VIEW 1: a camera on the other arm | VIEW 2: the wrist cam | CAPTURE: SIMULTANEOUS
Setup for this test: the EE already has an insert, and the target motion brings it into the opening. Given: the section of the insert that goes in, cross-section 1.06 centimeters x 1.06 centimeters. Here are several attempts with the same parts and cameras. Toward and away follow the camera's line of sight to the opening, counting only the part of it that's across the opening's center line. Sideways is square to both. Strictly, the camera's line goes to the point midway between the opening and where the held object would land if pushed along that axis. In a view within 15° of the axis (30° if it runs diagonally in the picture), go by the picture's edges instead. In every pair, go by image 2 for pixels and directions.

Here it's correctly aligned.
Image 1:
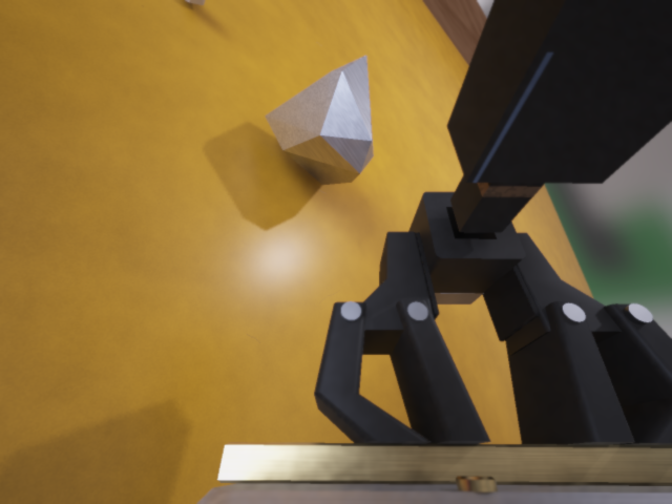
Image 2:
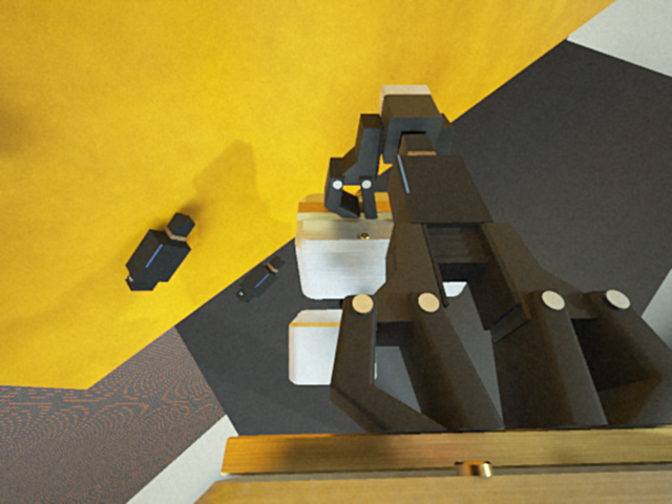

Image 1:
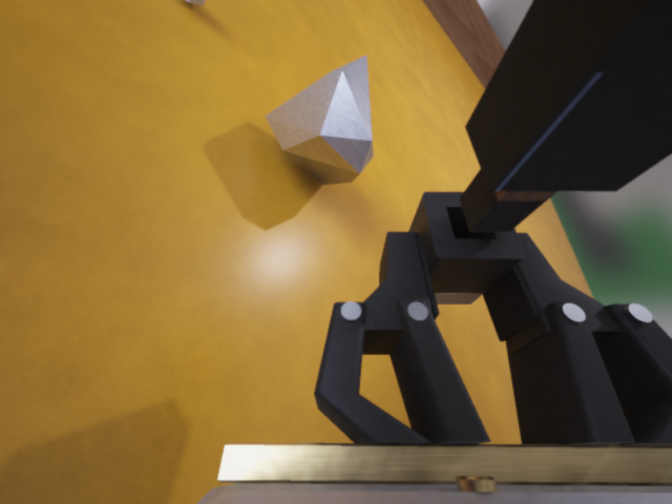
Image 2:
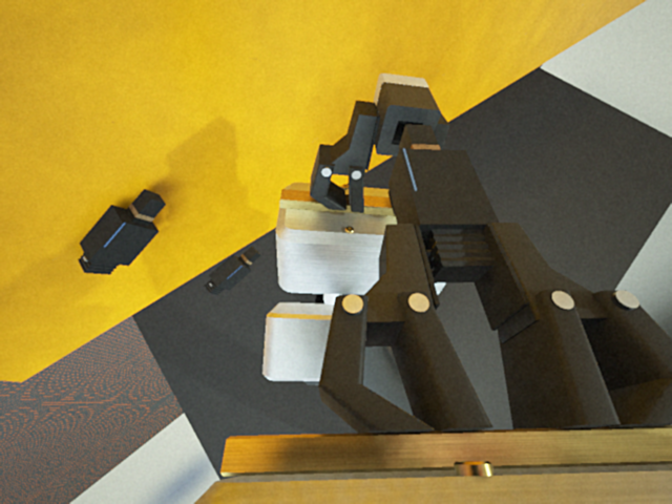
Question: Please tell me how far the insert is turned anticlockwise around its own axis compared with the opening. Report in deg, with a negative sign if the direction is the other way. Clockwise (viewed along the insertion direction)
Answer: +3

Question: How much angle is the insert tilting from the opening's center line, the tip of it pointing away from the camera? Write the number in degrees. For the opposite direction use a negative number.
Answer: -5

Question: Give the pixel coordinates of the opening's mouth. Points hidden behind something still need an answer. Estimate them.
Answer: (406, 134)

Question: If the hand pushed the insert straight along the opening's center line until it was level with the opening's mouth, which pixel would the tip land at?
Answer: (413, 133)

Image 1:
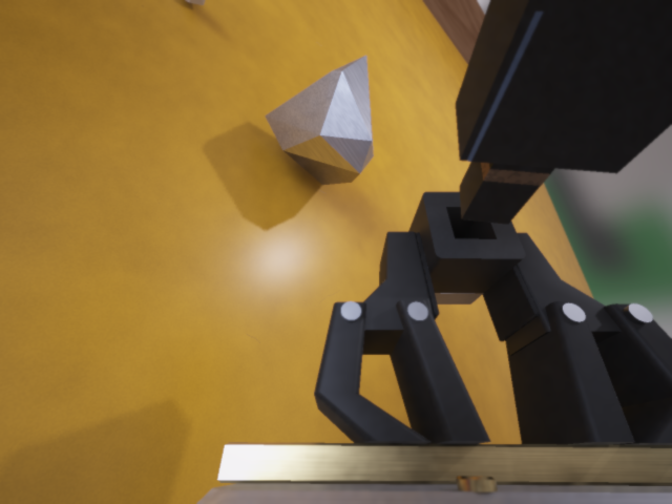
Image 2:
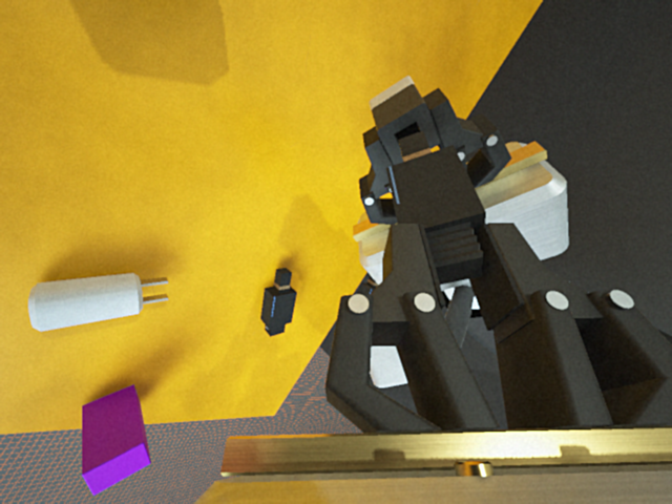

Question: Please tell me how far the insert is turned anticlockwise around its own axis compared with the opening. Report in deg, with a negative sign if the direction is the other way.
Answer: -10

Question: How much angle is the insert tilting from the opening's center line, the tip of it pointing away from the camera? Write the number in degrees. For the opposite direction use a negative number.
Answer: -1

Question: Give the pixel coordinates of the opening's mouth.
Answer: (409, 137)

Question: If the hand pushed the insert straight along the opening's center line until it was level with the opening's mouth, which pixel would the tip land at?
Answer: (409, 137)

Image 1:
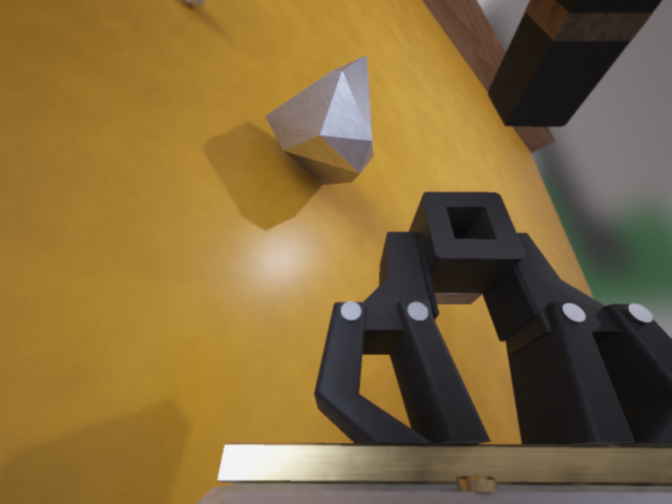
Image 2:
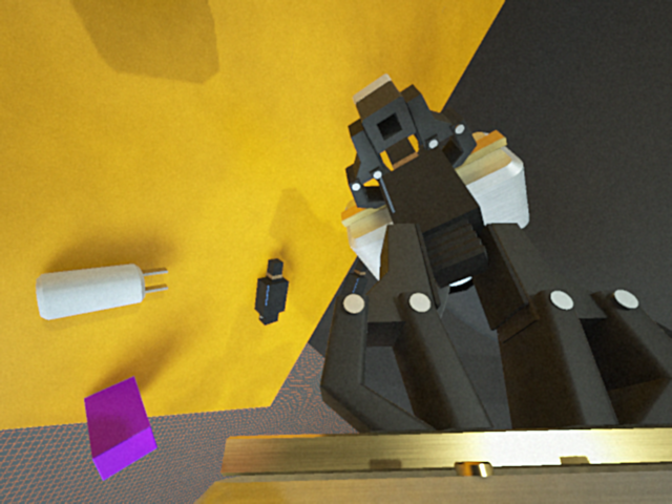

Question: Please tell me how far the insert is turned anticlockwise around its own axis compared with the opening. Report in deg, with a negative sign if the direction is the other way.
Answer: +1

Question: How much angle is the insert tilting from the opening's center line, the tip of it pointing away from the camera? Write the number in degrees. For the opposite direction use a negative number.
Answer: 0

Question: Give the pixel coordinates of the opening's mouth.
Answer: (389, 127)

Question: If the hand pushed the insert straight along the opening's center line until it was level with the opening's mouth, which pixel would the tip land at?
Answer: (384, 122)
